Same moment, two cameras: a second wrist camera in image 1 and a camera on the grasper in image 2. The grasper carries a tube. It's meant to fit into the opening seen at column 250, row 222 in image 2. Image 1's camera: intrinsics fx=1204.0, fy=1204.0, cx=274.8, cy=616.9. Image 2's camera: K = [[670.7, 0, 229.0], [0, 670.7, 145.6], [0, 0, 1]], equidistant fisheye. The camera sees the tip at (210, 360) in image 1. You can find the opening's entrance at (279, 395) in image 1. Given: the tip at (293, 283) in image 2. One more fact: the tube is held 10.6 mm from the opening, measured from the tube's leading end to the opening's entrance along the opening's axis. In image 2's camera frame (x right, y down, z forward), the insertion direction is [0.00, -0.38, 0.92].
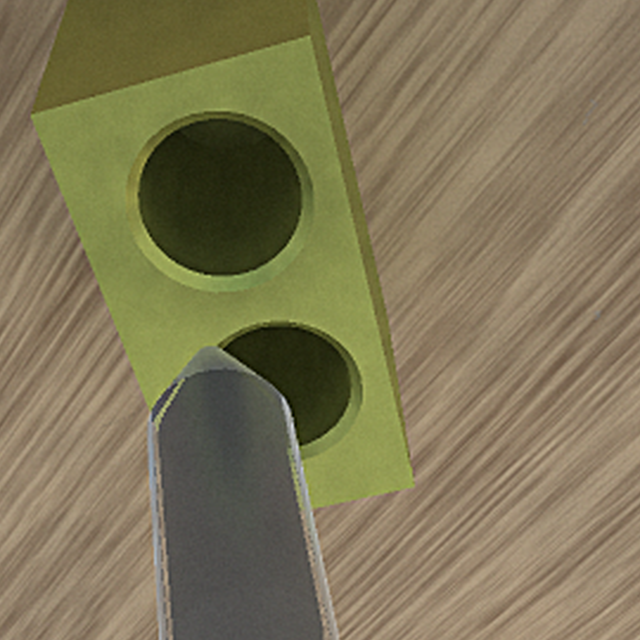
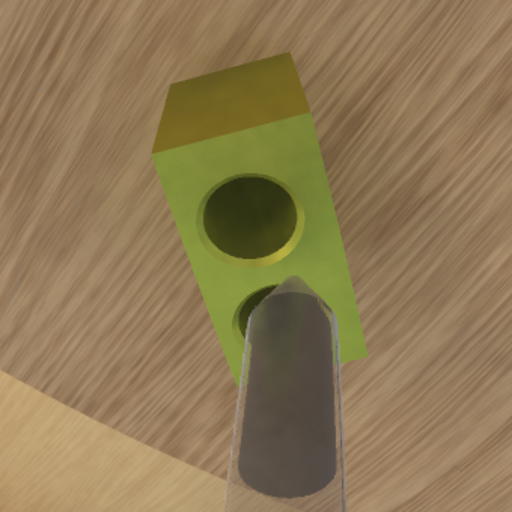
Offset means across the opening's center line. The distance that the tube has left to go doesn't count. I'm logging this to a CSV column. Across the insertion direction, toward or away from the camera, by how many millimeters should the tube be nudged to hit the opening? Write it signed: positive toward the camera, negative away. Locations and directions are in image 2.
15
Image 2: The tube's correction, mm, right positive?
-10 mm
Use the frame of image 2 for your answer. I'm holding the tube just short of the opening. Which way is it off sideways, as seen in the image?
Right.
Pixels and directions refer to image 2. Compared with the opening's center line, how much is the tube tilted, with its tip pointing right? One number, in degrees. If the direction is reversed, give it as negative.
6
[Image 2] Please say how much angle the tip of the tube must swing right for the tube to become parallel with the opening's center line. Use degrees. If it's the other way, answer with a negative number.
-6
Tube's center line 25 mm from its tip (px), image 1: (222, 447)
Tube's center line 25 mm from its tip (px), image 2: (292, 339)
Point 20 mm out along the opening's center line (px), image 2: (252, 260)
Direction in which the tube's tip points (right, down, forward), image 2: [0.10, -0.38, 0.92]
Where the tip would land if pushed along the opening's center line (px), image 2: (290, 263)
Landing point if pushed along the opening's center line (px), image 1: (211, 328)
